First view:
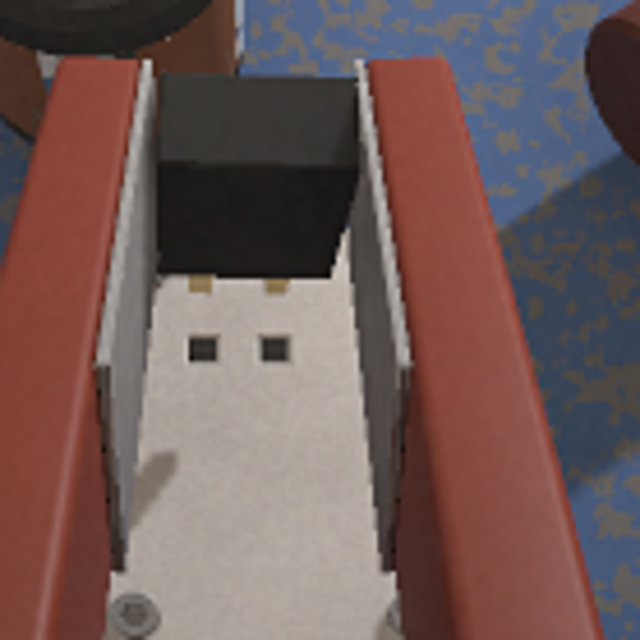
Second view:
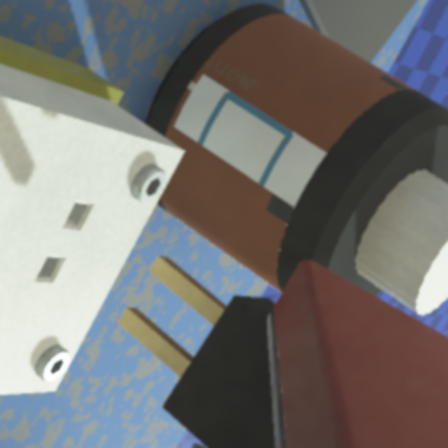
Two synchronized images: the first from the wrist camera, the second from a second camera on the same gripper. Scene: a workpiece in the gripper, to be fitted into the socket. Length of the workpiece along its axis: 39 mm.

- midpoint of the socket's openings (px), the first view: (238, 350)
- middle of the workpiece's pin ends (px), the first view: (237, 284)
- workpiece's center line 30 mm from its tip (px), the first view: (253, 166)
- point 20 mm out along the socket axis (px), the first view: (236, 289)
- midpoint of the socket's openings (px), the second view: (64, 242)
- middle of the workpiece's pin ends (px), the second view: (142, 289)
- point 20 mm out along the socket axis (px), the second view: (177, 327)
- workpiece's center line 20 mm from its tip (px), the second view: (254, 384)
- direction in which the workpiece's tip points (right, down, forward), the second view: [-0.72, -0.61, 0.34]
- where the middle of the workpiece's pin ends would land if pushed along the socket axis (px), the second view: (82, 245)
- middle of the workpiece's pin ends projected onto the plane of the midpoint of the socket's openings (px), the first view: (238, 317)
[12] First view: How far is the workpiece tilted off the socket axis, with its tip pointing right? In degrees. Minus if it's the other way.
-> -3
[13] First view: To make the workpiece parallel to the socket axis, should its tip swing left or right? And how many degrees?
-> right, 3 degrees
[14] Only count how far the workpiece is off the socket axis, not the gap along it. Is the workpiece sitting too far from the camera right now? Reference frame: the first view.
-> Yes
